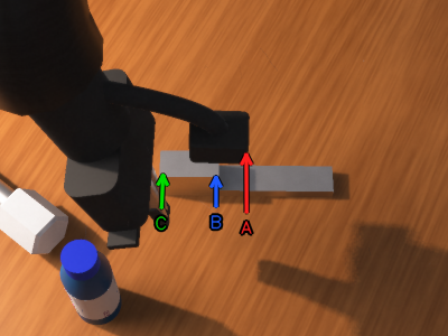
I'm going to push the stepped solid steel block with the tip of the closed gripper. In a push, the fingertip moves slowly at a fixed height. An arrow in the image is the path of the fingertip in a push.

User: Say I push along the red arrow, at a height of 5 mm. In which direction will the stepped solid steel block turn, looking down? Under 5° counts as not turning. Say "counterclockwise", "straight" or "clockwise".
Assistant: counterclockwise
